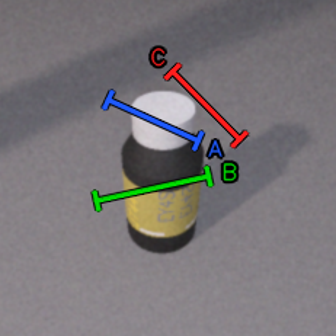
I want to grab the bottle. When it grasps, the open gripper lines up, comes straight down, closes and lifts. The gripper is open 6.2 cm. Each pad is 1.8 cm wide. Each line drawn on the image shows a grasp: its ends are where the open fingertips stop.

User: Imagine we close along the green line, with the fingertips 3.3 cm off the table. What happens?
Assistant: It's held firmly, and lifts cleanly.
